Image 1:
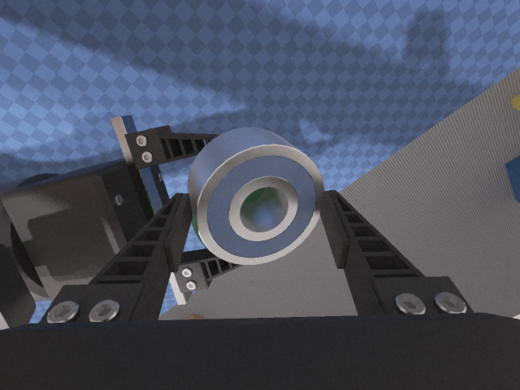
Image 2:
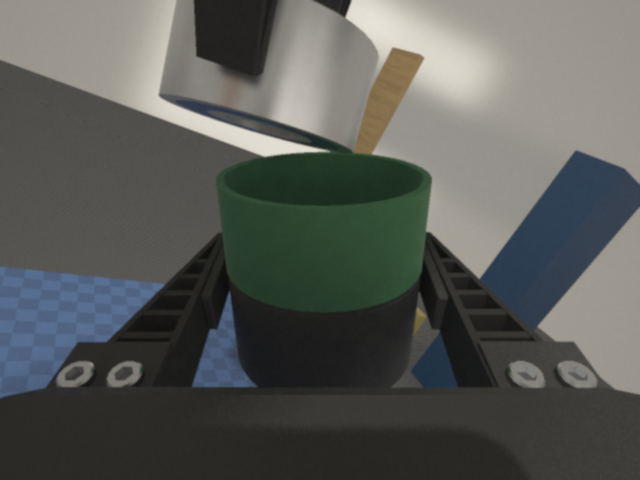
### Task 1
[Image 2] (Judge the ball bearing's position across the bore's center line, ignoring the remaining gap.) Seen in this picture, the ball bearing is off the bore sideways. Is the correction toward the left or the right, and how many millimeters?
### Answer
Toward the right, 14.5 mm
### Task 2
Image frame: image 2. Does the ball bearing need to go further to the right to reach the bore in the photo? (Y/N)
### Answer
Y
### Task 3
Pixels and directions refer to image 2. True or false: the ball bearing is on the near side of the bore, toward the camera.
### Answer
False
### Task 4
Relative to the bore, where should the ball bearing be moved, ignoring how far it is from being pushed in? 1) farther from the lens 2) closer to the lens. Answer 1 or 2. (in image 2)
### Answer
2
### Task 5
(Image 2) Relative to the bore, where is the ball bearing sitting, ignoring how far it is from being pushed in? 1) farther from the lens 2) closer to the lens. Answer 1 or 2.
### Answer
1
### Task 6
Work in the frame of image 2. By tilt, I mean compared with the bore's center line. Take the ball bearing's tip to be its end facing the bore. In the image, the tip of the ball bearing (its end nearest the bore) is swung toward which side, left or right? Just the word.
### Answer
left
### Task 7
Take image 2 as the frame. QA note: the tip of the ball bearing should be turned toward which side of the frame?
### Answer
Right
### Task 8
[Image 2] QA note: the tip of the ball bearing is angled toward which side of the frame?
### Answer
Left
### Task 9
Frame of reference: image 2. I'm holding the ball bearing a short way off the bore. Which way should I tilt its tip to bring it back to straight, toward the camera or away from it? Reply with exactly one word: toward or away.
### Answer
away
